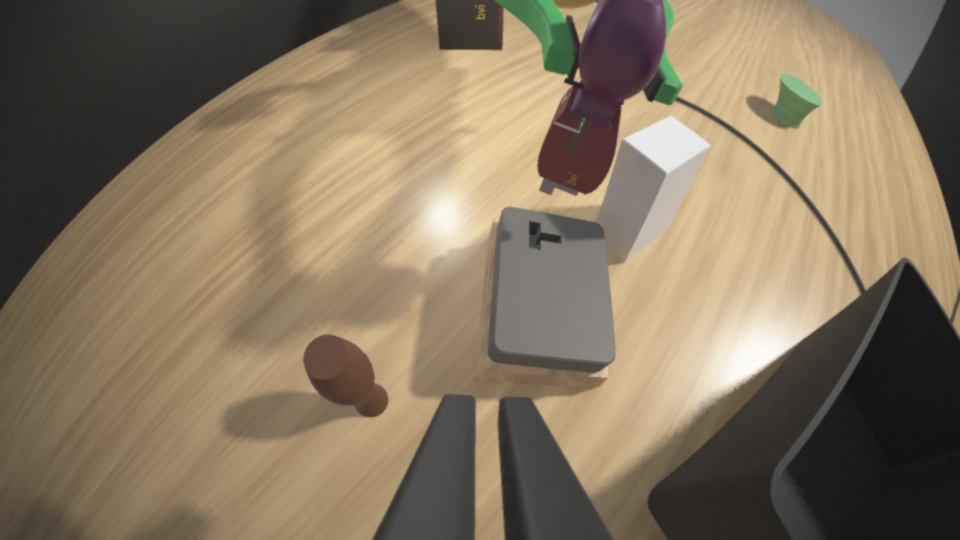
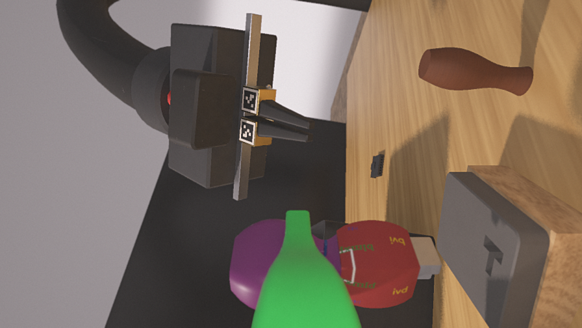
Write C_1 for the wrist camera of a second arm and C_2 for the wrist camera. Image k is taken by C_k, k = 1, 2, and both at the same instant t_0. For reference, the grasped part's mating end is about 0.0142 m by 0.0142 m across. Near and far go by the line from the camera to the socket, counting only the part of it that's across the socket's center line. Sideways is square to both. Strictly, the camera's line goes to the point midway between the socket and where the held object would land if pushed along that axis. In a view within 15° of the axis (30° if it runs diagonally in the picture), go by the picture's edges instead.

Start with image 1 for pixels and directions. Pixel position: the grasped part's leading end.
[560, 186]

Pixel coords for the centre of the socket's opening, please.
[545, 237]

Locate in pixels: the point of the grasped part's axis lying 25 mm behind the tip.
[582, 136]

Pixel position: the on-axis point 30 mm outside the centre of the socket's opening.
[568, 188]

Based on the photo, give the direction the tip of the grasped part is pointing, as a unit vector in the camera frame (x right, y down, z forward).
[-0.15, 0.52, 0.84]

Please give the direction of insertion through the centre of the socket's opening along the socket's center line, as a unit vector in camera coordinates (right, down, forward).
[-0.15, 0.52, 0.84]

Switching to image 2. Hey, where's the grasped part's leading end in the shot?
[432, 263]

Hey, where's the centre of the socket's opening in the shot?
[490, 259]

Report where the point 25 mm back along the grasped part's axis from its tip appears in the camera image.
[369, 263]

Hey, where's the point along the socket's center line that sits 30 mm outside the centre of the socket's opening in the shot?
[417, 259]

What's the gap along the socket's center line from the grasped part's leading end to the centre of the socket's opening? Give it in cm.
2.6 cm

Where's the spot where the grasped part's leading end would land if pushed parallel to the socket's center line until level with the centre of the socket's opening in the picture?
[497, 263]

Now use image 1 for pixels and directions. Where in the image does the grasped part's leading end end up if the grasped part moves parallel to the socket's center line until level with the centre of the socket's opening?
[542, 227]

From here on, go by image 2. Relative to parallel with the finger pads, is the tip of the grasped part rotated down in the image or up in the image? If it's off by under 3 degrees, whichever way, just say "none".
none

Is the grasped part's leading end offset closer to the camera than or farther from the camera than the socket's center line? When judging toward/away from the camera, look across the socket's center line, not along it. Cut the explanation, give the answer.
Closer

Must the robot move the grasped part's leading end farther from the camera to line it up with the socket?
Yes

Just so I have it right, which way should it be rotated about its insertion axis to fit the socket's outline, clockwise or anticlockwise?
Anticlockwise

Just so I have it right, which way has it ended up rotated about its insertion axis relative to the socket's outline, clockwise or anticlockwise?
Clockwise
